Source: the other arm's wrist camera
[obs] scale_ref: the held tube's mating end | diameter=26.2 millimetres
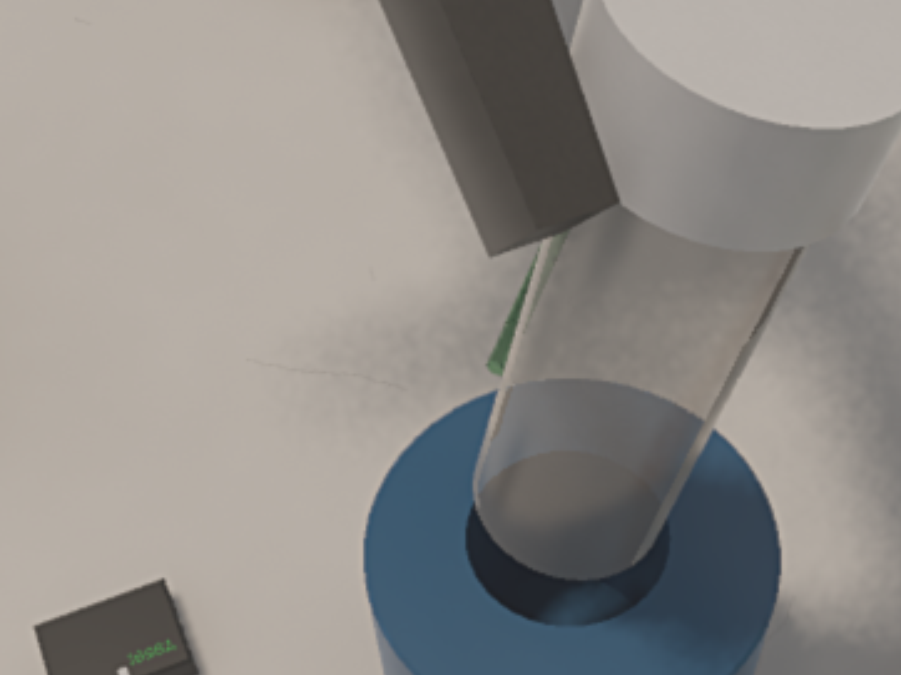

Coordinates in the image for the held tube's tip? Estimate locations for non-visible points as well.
(567, 499)

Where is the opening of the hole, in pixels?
(567, 535)

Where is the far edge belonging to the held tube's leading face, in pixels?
(569, 429)

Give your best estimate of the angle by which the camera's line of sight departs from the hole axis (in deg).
31

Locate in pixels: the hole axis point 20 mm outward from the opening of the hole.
(571, 454)

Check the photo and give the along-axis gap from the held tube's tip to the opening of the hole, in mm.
8.5

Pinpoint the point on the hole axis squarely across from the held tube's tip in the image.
(569, 502)

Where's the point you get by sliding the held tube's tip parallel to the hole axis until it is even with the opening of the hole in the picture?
(566, 531)

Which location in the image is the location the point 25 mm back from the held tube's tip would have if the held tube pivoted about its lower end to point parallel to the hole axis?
(571, 387)

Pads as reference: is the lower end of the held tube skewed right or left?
Left

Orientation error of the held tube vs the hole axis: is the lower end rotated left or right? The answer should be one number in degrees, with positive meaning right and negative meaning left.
-11

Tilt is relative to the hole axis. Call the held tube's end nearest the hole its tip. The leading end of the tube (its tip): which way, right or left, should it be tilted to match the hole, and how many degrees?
Right, 11°

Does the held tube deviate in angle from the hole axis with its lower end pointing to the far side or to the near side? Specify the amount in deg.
1° to the near side

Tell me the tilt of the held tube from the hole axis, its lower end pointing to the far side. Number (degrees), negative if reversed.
-1
